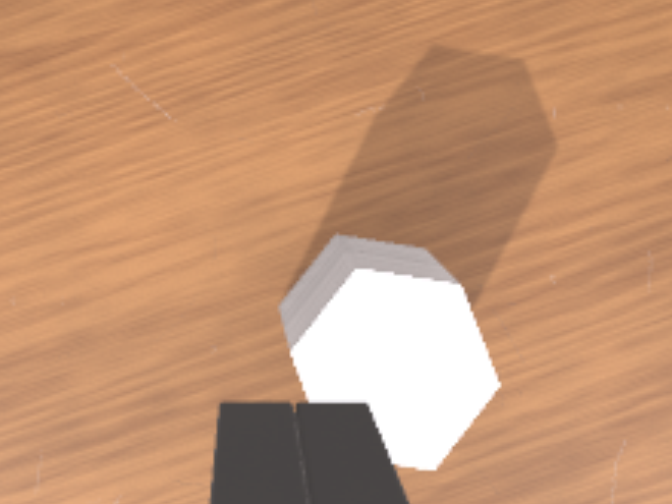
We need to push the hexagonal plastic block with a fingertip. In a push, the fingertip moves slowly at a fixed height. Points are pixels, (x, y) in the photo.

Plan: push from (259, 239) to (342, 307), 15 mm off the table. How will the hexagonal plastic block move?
It slides along with almost no turn.

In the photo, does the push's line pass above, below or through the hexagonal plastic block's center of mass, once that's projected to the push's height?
Through it

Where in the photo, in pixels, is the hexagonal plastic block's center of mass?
(380, 342)

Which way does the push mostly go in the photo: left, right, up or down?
right
